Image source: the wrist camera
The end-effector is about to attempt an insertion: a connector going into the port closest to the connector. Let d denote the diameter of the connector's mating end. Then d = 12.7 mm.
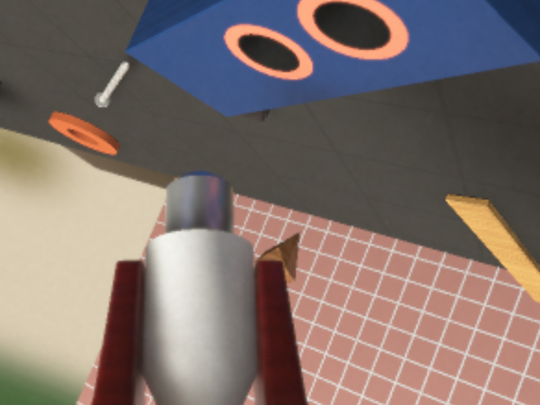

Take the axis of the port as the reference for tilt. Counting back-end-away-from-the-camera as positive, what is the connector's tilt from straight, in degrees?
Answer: -18.0 degrees
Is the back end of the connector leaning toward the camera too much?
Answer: Yes
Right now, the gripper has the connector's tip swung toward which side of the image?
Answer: Left
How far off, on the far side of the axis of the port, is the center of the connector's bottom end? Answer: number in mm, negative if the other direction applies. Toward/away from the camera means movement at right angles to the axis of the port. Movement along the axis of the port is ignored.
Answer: 1.2
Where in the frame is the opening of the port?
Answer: (268, 53)
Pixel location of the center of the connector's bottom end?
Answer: (199, 182)
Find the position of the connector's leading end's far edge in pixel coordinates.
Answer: (198, 192)
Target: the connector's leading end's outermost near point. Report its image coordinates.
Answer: (201, 171)
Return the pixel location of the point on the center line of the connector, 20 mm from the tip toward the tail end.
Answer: (199, 281)
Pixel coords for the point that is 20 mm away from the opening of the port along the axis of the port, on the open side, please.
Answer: (228, 146)
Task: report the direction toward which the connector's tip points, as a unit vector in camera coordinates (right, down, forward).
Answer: [0.00, -0.93, 0.35]
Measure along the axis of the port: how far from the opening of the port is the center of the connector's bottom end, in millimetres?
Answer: 28.3 mm
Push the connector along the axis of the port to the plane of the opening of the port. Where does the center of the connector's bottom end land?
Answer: (256, 51)
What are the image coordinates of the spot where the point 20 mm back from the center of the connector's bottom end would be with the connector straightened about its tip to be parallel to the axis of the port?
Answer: (158, 278)
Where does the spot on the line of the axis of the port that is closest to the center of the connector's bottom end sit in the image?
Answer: (211, 186)
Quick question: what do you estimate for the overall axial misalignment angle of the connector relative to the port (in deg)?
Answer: 27.3
